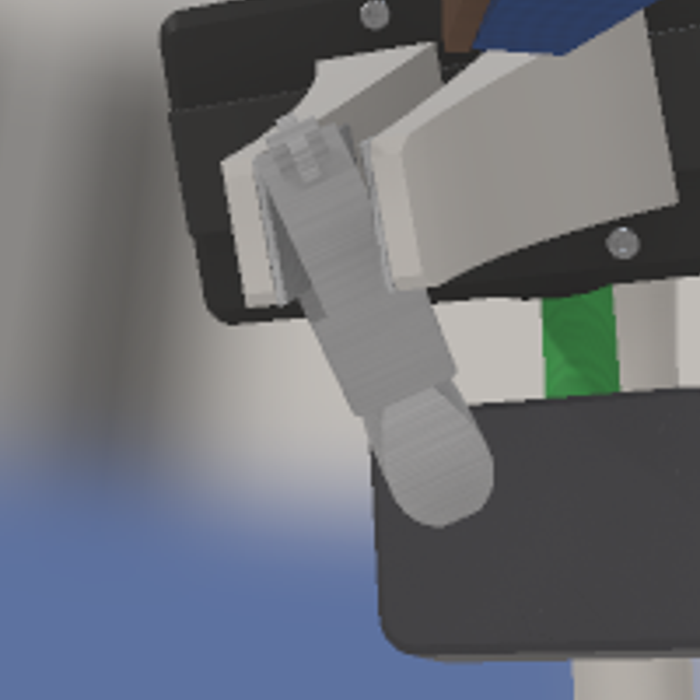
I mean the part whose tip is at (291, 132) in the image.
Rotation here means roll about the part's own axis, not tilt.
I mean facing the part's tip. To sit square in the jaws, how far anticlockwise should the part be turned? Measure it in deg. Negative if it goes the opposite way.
-24
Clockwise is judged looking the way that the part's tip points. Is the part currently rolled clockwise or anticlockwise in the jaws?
Clockwise
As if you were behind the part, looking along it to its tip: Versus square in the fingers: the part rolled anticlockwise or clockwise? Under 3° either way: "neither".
Clockwise
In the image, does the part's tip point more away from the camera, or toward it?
Toward
